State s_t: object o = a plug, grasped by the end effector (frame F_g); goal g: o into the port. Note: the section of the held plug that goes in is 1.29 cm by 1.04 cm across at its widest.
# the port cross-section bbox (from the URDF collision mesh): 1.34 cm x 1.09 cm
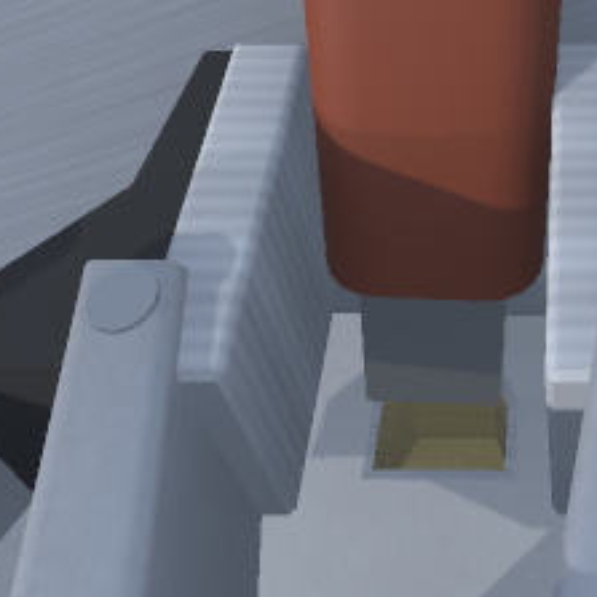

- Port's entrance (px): [444, 417]
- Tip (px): [439, 358]
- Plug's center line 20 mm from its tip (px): [438, 216]
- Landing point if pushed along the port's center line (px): [445, 404]
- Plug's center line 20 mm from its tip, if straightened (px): [424, 241]
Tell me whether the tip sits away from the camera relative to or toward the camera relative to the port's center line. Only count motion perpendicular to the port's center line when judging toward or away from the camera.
Away
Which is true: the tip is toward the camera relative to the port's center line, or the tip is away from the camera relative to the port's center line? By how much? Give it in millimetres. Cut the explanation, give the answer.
Away, 1.4 mm
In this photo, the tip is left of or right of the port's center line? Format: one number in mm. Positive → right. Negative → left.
0.3
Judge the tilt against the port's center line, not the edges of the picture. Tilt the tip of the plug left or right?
Right
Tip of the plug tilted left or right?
Left
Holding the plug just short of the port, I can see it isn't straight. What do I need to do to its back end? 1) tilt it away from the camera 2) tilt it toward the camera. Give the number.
2
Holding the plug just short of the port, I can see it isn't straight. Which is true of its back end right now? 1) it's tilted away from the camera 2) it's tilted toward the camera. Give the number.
1
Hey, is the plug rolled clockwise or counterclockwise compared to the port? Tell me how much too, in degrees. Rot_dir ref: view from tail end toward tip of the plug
0°
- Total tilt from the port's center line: 8°
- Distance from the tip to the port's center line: 1.4 mm
